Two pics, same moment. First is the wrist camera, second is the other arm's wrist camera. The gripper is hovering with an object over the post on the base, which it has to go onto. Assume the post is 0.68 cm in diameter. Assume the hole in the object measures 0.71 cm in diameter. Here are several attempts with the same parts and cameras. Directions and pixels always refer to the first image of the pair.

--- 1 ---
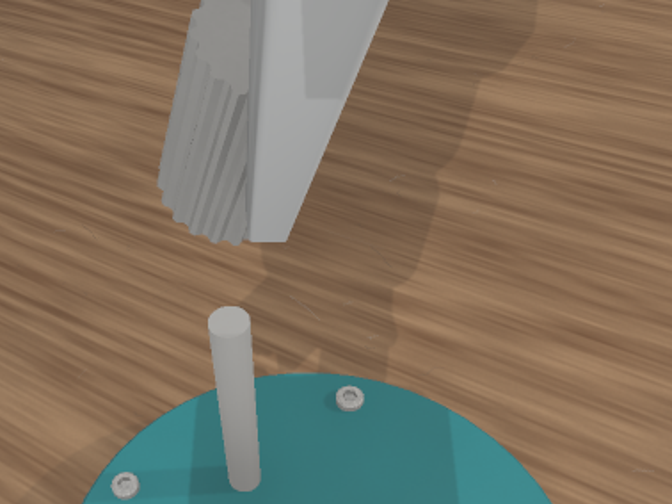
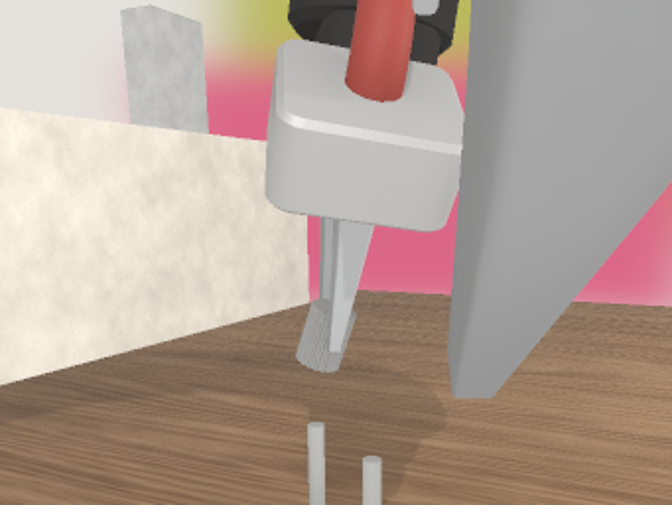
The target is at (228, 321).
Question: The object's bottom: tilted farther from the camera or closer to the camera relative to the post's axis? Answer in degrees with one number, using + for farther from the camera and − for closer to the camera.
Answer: +13
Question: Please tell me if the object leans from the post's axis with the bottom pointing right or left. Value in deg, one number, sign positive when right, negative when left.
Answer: -16
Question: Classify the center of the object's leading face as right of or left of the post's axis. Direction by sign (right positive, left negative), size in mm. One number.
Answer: +1
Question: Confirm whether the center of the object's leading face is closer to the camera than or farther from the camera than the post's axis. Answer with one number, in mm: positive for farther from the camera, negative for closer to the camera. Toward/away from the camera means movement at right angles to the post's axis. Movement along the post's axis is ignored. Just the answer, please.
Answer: 0
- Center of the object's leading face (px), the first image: (224, 187)
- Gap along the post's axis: 26 mm

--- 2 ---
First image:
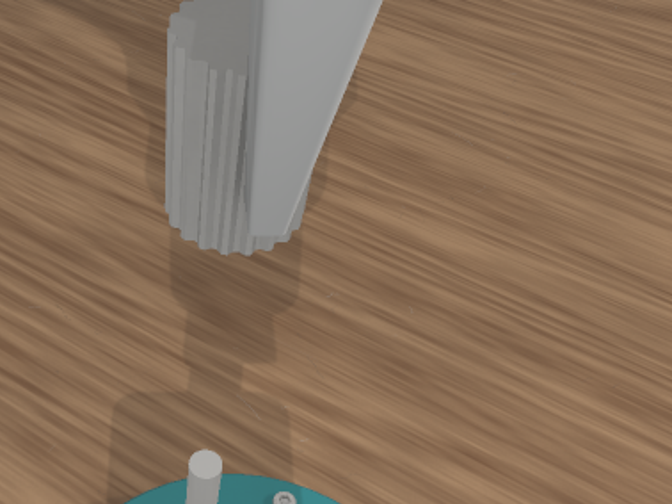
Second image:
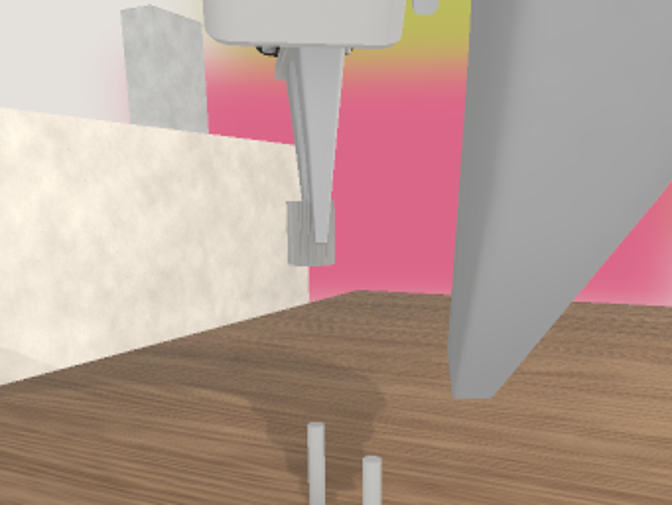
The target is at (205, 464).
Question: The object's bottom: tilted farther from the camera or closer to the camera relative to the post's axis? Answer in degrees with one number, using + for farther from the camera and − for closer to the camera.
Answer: 0
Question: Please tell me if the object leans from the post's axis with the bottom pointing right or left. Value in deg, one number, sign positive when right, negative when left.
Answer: 0
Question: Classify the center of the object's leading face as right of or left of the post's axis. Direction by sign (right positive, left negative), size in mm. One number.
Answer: 0
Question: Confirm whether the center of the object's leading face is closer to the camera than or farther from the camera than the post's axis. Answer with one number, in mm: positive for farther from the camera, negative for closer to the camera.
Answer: 0
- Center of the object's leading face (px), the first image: (233, 207)
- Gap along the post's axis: 64 mm

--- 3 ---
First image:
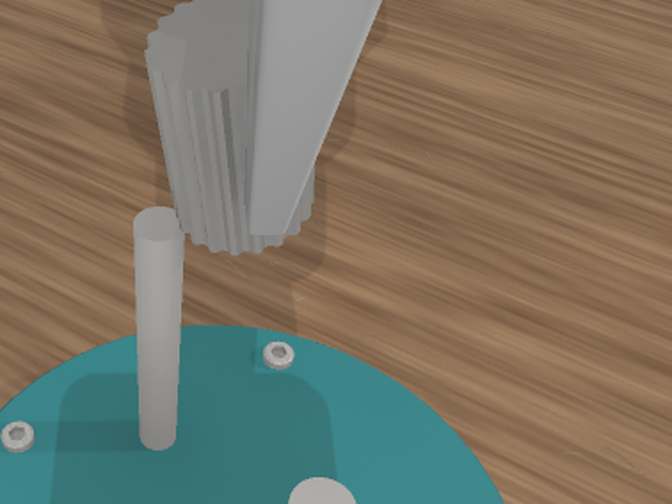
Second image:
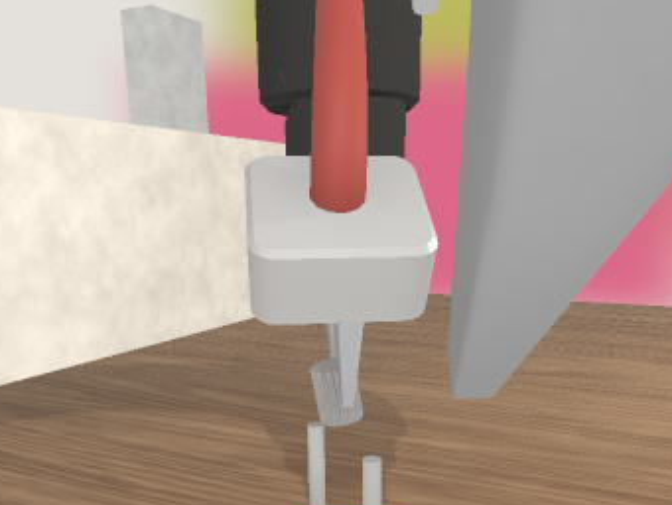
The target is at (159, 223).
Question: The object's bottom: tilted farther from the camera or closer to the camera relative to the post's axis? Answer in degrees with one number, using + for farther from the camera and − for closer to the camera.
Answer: +5
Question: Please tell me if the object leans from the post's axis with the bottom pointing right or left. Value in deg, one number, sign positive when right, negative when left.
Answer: +9
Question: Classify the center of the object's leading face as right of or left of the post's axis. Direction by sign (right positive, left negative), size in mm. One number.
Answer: +11
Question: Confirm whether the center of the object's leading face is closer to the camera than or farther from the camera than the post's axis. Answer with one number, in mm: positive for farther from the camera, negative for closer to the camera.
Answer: +3
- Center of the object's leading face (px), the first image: (243, 203)
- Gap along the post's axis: 2 mm

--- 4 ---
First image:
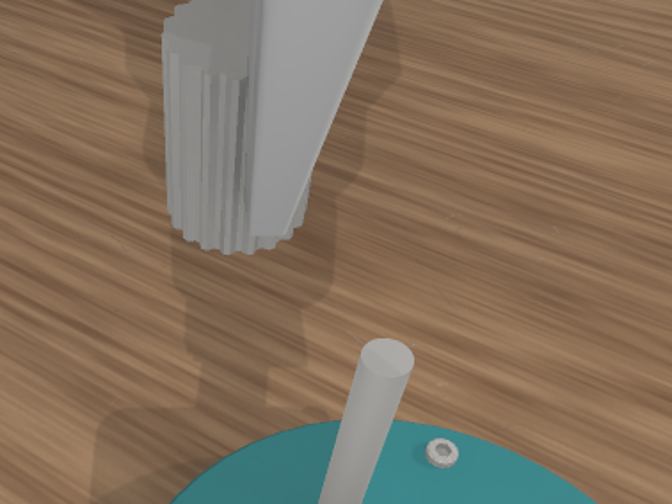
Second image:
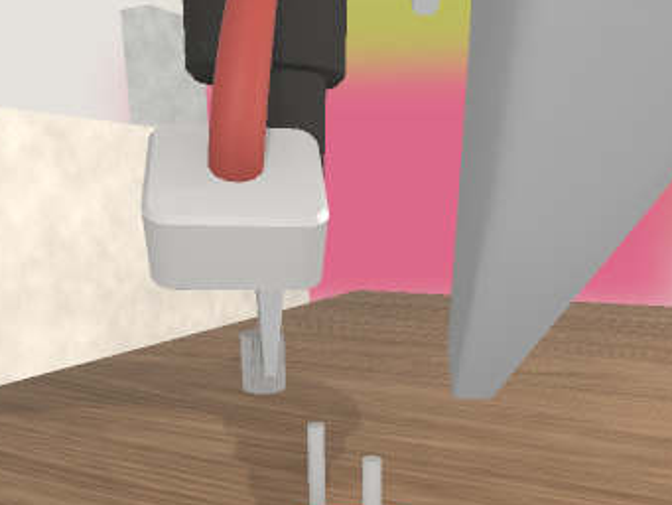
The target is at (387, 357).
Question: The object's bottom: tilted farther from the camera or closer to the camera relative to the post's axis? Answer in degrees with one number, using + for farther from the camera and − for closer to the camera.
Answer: +3
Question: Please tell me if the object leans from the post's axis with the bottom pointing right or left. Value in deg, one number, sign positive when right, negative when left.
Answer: 0
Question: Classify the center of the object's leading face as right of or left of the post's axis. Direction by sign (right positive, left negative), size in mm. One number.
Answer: -23
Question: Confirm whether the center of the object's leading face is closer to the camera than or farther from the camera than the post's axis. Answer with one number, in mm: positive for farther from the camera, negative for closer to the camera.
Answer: +10
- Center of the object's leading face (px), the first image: (236, 206)
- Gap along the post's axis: 12 mm

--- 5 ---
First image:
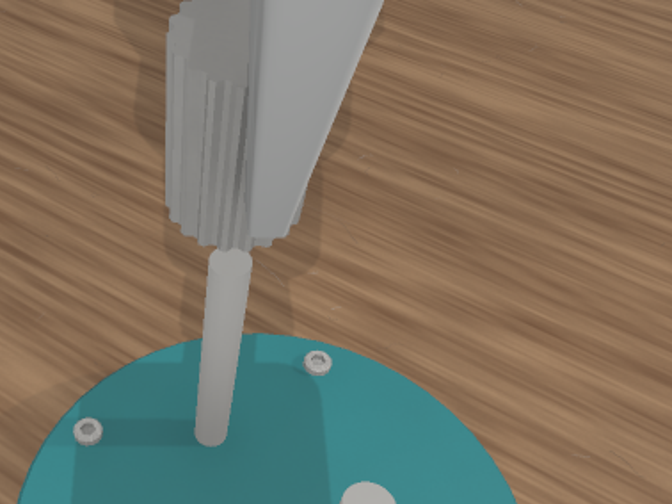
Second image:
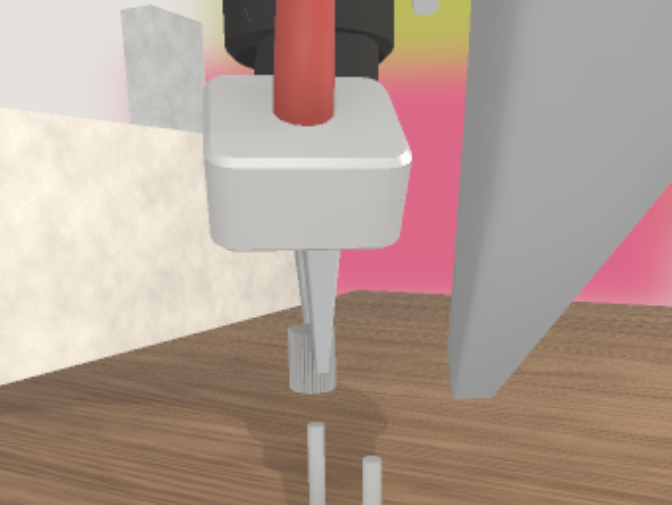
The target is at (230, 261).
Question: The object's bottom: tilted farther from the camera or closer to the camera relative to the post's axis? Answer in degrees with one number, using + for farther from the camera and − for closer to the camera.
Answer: +3
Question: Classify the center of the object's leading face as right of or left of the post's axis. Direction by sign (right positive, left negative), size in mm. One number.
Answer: -1
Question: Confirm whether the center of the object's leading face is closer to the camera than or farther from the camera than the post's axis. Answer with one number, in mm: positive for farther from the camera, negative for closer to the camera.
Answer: -7
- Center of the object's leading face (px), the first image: (233, 200)
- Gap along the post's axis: 18 mm

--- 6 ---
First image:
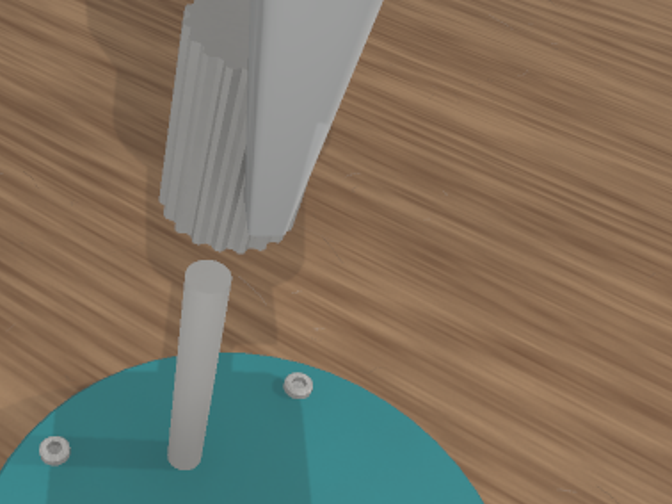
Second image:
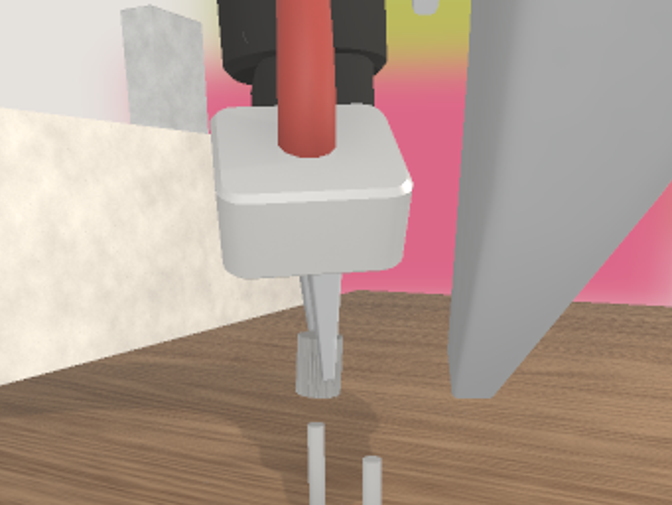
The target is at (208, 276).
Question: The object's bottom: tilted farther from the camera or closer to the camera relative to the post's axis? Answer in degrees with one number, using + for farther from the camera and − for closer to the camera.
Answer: +1
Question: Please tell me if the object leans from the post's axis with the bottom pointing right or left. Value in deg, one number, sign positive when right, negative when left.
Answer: -4
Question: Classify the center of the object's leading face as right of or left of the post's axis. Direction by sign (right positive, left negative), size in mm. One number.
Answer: +1
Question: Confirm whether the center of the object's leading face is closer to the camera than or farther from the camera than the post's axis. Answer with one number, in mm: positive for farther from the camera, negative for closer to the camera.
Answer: 0
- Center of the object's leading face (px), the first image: (227, 203)
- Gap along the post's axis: 14 mm
